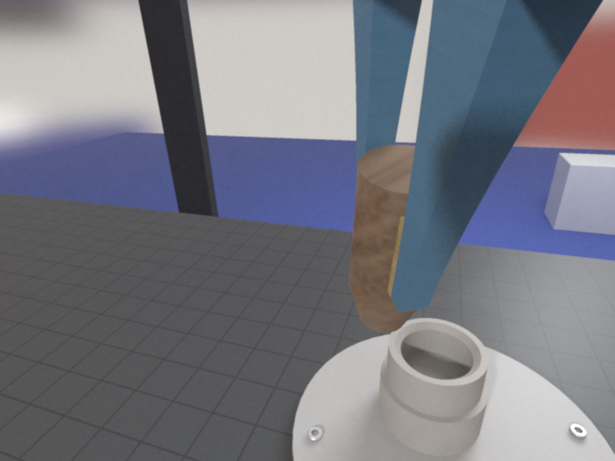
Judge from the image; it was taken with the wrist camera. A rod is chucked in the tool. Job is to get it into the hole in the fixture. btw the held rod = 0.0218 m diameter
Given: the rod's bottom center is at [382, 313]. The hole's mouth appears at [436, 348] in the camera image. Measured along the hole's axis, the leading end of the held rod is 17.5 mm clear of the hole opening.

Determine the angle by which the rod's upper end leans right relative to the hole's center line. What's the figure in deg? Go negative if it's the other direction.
5
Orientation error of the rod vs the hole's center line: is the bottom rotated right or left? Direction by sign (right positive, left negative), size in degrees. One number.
-5
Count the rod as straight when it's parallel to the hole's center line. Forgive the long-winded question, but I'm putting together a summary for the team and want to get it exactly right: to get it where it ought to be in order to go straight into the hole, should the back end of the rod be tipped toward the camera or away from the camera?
Away
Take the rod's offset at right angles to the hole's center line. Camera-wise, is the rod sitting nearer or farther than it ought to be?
nearer
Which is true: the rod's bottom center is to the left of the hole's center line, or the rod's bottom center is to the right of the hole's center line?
left
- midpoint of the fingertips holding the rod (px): [385, 258]
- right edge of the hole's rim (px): [474, 354]
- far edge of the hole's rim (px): [437, 326]
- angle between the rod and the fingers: 0°
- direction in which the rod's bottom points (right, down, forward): [0.01, 0.78, 0.63]
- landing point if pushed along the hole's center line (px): [379, 357]
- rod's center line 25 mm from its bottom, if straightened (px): [386, 239]
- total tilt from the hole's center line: 14°
